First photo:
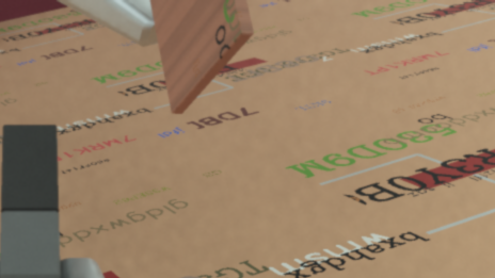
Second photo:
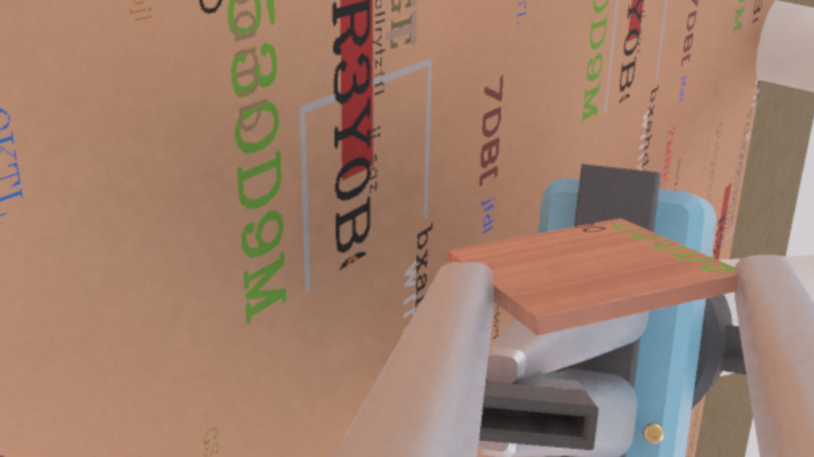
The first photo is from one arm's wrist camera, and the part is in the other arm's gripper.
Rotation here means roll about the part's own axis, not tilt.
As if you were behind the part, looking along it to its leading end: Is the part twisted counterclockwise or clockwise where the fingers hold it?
counterclockwise

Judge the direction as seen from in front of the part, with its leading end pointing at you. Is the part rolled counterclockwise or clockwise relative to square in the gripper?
clockwise

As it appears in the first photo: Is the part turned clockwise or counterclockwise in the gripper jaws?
clockwise
